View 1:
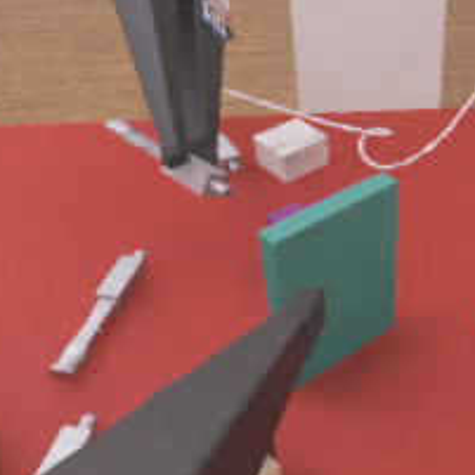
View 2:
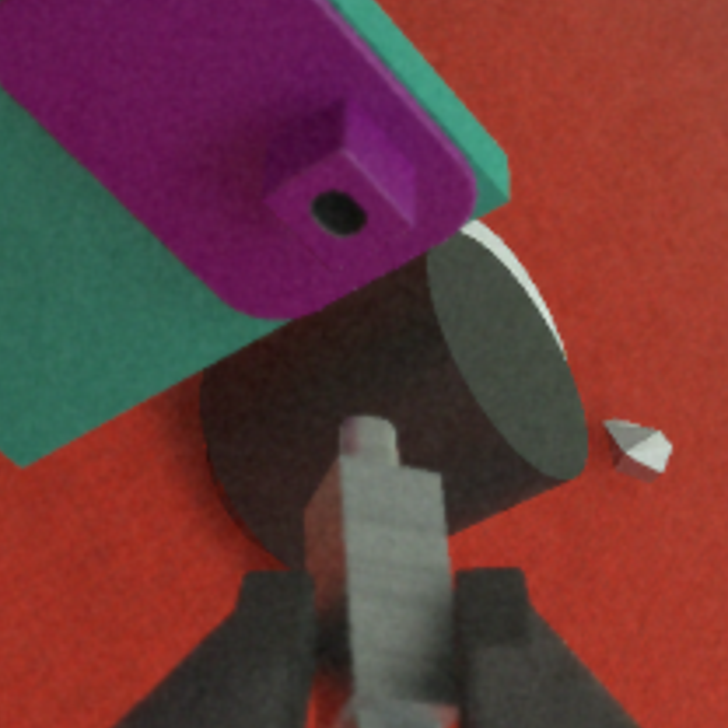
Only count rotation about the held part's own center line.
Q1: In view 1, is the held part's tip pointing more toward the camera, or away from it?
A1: Toward

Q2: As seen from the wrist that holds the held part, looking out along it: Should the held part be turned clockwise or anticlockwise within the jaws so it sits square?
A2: Anticlockwise

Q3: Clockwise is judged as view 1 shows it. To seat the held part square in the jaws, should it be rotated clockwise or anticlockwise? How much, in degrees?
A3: Clockwise, 24 degrees
